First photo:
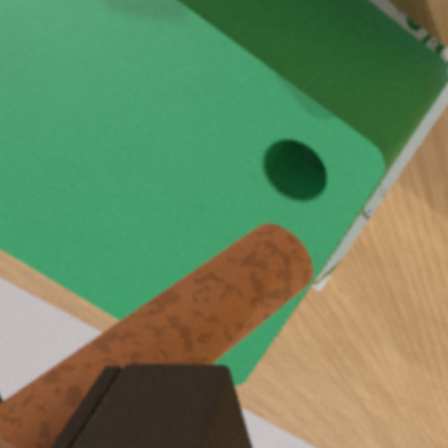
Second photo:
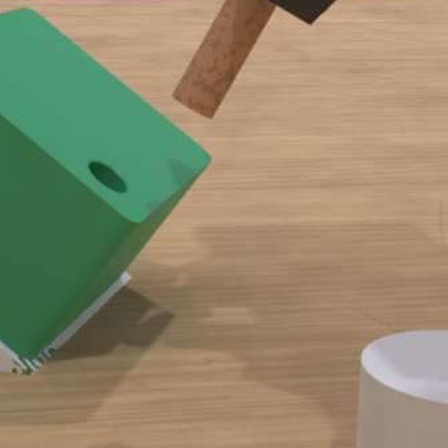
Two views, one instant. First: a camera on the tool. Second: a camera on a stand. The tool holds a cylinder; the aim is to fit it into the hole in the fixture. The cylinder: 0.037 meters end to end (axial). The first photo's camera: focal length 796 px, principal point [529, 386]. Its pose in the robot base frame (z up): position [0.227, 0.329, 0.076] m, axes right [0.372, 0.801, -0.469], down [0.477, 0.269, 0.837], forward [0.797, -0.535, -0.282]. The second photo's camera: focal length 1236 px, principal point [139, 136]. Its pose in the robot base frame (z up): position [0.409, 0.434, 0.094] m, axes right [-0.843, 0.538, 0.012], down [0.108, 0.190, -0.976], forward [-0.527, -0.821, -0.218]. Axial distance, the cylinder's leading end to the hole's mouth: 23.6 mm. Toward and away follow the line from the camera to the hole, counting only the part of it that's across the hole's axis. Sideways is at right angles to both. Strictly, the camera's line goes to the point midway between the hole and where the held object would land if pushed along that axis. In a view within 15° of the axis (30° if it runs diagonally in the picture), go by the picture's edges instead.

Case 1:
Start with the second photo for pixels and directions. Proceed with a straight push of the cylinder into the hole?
No. Tilt the cylinder's rear end 7° to the right and 13° nearer to the camera, pivoting on its tip. Shift the cylinder 4.6 mm to the left and 6.7 mm further from the camera. Then slide it straight in.
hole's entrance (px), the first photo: [294, 171]
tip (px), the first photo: [282, 257]
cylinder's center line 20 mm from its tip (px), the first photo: [153, 353]
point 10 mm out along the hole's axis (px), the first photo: [265, 204]
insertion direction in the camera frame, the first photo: [0.16, -0.63, 0.76]
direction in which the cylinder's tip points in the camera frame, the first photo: [0.40, -0.58, 0.70]
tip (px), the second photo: [191, 107]
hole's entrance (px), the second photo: [108, 176]
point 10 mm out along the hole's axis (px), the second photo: [137, 137]
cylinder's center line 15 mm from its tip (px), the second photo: [232, 35]
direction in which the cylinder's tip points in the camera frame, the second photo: [-0.49, 0.86, 0.13]
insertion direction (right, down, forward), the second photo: [-0.56, 0.75, 0.35]
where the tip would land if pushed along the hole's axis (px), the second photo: [119, 202]
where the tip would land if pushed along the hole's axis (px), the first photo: [350, 171]
